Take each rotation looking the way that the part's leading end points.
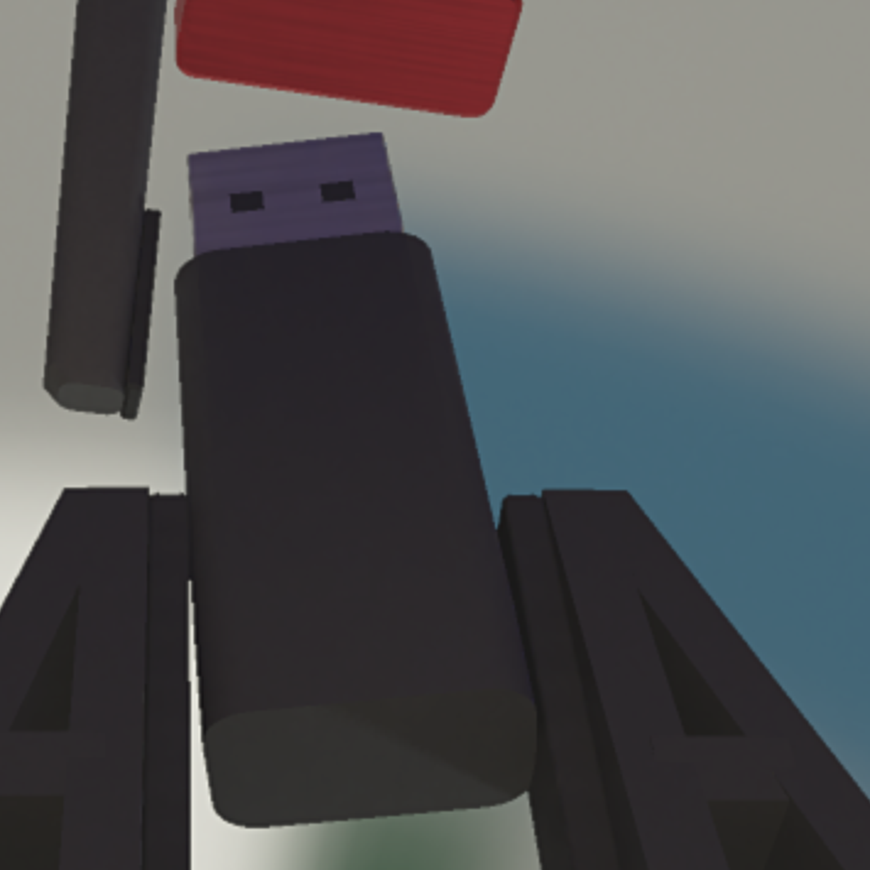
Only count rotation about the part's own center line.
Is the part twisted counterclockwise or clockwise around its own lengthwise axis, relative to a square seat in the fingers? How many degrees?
7° counterclockwise
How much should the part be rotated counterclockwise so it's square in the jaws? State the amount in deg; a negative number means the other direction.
-7
